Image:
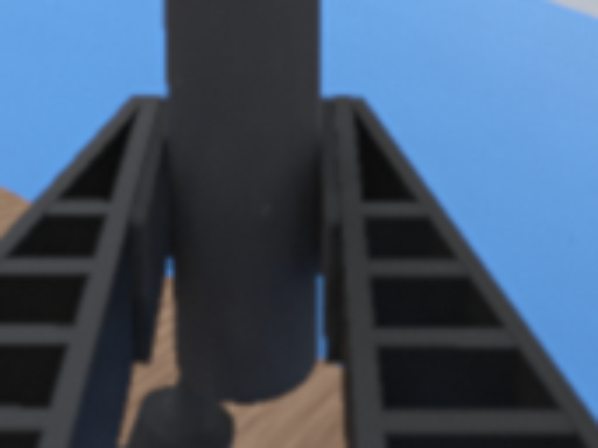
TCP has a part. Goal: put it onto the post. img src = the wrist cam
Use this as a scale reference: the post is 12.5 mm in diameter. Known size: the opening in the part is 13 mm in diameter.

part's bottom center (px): (247,352)
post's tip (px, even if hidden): (202,365)
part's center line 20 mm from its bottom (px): (245,194)
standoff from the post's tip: 2.7 mm
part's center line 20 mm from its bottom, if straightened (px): (294,182)
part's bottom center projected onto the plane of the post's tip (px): (240,375)

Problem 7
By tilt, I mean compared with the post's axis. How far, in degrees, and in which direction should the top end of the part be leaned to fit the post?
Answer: 14° to the right

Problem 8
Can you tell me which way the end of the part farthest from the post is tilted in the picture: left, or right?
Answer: Left

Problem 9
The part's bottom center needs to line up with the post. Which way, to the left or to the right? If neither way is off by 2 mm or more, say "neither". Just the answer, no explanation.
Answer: left

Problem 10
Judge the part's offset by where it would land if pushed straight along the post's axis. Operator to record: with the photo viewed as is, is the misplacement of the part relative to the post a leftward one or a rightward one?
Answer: Rightward

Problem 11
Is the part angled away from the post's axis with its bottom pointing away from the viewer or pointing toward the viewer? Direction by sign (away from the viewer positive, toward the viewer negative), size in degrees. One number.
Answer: +13

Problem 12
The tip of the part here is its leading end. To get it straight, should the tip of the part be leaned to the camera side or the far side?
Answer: Lean it 13° to the camera side.

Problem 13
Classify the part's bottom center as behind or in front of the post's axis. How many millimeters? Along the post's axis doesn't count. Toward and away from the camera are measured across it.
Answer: 0.5 mm behind
